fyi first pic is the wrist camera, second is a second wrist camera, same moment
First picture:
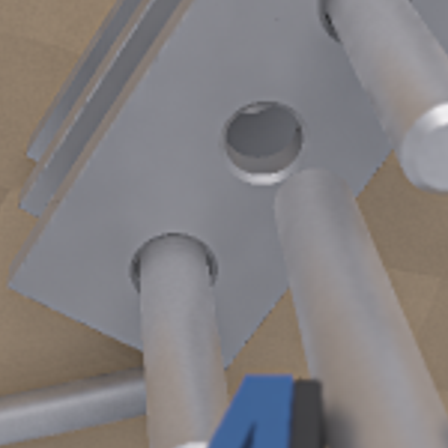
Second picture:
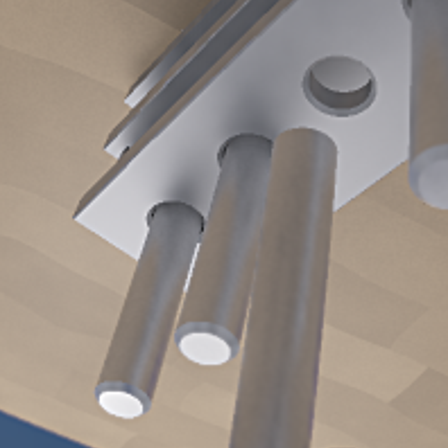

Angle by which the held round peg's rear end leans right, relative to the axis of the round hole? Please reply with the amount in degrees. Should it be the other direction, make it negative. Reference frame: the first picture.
0
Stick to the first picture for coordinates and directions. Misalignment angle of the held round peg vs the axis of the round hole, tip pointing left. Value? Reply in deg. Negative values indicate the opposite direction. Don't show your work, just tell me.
0
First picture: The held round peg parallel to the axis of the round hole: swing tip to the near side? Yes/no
Yes
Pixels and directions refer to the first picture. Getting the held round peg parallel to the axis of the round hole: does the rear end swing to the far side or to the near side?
Far side
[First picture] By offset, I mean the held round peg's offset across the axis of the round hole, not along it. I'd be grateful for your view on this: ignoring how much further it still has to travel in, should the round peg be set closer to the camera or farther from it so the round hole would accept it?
closer
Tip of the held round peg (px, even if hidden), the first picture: (313, 203)
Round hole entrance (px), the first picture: (264, 143)
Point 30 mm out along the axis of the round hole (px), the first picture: (298, 268)
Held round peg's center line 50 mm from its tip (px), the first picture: (384, 424)
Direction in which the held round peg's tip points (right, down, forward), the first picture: [-0.17, -0.20, 0.97]
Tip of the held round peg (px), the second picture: (305, 144)
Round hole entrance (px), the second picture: (339, 86)
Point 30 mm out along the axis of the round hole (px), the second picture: (322, 212)
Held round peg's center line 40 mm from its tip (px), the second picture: (276, 393)
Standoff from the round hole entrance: 16.3 mm
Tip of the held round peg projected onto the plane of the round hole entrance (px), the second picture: (316, 82)
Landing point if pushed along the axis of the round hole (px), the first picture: (294, 142)
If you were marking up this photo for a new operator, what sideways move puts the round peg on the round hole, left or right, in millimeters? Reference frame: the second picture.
Right, 3.8 mm
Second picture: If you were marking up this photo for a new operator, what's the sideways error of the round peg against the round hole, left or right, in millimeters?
Left, 3.8 mm
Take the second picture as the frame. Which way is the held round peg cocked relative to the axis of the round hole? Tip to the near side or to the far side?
Near side
